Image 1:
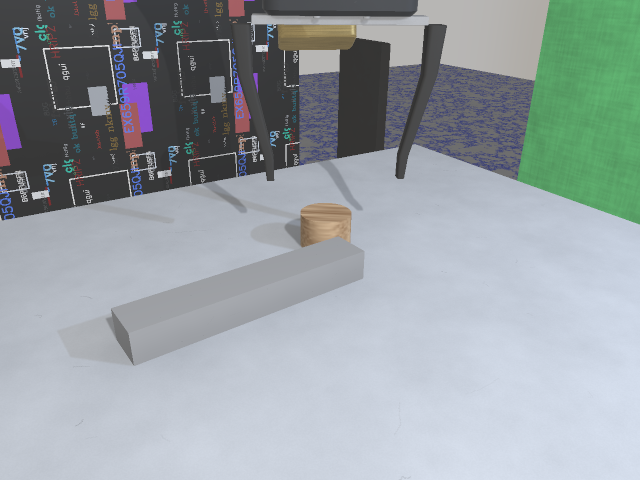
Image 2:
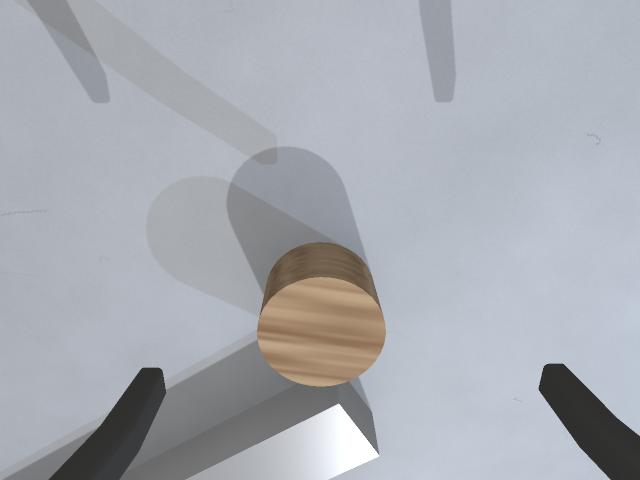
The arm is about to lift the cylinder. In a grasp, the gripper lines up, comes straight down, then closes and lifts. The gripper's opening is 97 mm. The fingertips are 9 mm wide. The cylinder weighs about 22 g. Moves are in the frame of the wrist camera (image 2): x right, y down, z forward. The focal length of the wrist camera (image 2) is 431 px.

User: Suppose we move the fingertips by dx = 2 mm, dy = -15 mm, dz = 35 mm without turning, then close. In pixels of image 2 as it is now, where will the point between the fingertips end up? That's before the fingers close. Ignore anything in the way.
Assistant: (352, 301)

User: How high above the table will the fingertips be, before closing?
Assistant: 17 mm

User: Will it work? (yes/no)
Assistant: yes

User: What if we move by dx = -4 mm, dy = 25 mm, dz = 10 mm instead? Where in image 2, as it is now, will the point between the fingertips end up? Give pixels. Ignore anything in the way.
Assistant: (336, 457)

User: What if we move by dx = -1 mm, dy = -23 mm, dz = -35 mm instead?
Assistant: (362, 314)

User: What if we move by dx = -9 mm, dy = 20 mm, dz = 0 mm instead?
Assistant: (319, 457)
